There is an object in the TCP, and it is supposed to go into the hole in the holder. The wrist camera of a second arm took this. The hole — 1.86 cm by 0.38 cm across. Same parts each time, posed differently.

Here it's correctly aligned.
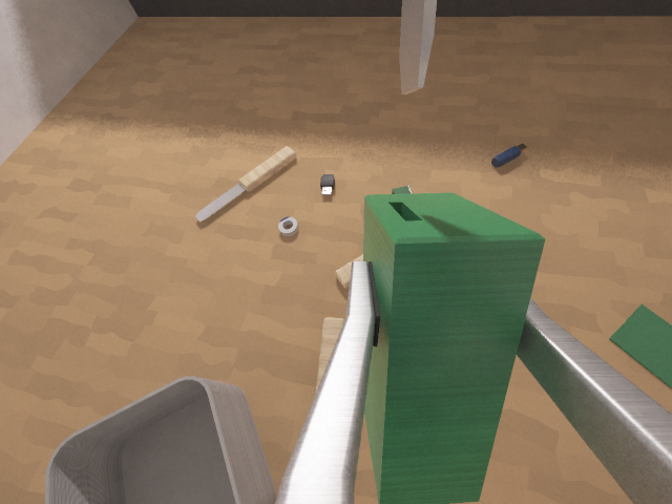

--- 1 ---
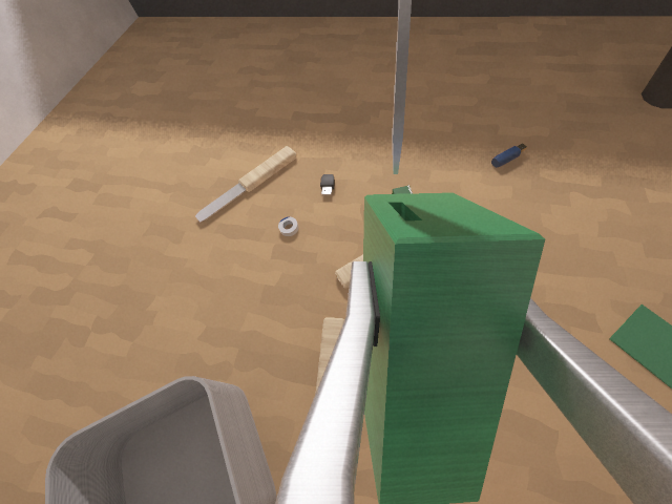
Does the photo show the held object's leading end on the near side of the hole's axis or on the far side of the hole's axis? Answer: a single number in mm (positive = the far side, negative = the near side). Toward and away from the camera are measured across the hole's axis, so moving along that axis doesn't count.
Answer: +3.9
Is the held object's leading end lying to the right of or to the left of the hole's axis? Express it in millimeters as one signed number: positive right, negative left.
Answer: -2.6
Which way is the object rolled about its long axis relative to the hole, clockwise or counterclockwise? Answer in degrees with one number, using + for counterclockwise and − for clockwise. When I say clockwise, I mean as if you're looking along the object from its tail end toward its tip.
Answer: -12
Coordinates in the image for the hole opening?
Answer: (403, 210)
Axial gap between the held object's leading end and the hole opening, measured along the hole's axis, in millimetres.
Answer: 8.8 mm

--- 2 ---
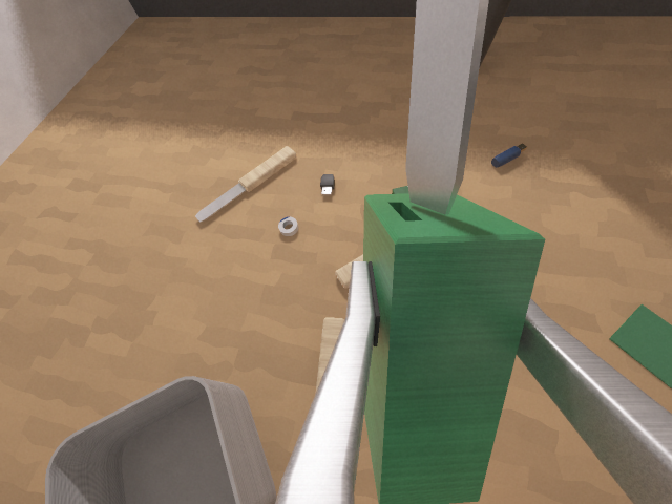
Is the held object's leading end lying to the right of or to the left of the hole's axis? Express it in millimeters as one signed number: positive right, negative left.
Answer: +5.8
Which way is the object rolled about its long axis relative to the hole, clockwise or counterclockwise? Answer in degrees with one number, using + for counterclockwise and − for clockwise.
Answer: +22
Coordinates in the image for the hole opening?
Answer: (403, 210)
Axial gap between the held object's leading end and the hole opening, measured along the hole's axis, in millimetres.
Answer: 0.8 mm

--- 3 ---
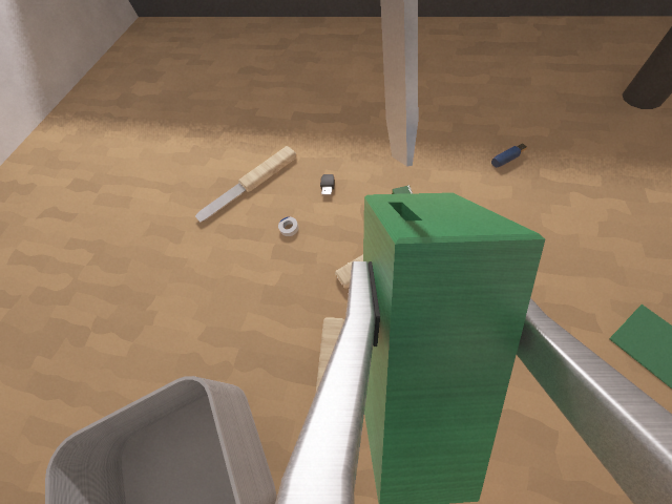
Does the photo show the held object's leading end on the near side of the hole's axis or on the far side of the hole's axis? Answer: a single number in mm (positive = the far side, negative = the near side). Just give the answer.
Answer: -5.3
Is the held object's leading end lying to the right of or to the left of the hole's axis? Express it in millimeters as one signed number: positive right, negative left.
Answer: -1.2
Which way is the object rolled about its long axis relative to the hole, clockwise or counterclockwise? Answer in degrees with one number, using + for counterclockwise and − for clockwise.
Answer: +1
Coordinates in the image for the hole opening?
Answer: (403, 210)
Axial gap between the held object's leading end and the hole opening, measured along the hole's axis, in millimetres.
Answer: 12.0 mm

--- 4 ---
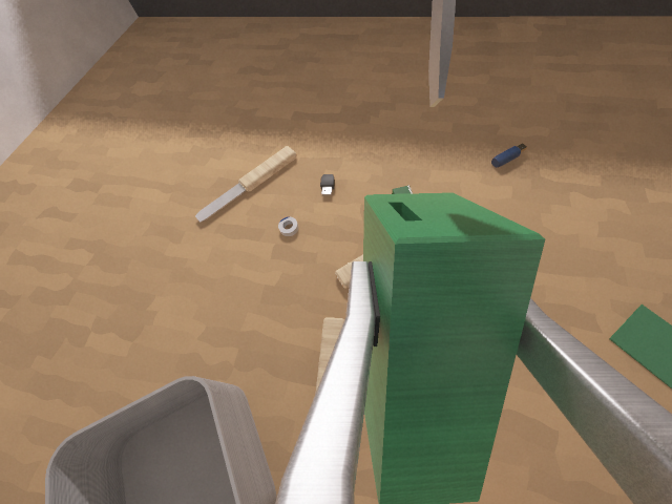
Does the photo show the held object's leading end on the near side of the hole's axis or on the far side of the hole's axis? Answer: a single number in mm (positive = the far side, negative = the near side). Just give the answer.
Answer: +1.4
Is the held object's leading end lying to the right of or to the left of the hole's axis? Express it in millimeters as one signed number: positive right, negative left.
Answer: +5.3
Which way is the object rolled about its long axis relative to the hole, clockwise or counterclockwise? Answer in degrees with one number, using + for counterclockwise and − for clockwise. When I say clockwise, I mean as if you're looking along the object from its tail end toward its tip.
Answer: -12
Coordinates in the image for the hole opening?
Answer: (403, 210)
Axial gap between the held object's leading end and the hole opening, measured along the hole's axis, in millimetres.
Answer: 23.4 mm

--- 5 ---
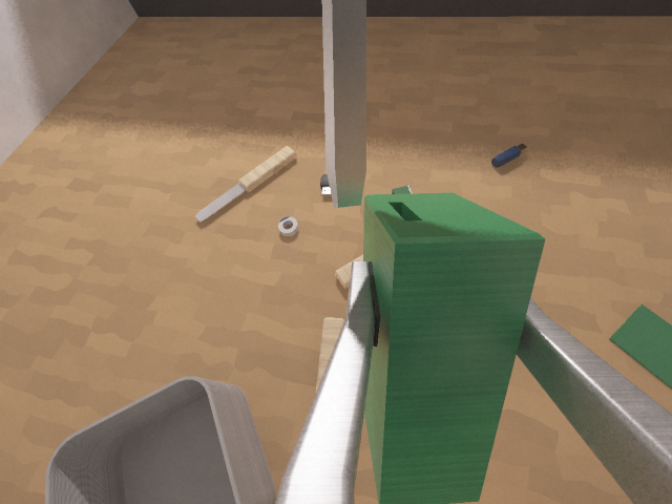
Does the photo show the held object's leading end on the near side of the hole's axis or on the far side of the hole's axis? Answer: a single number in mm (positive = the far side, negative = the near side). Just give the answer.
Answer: -3.1
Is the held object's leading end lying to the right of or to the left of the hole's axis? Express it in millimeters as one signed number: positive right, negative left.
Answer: -13.1
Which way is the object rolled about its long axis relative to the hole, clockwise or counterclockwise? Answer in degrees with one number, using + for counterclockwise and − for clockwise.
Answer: -30
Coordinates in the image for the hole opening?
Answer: (403, 210)
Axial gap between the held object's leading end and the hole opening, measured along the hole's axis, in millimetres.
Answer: 1.5 mm

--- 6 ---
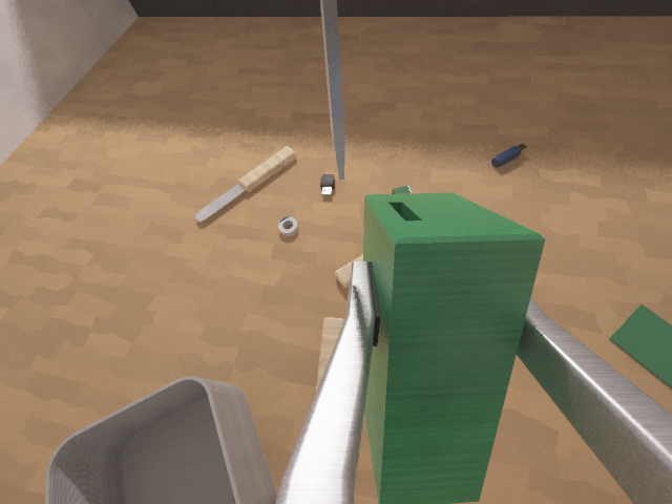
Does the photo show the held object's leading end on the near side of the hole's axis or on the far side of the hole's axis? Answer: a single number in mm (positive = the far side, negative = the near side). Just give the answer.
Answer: -2.4
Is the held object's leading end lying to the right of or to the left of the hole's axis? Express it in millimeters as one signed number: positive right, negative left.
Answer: -15.2
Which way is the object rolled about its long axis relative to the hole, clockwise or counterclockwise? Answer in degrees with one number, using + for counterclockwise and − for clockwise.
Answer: 0
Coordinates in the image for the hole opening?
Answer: (403, 210)
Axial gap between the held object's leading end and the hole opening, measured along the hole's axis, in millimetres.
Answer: 9.7 mm
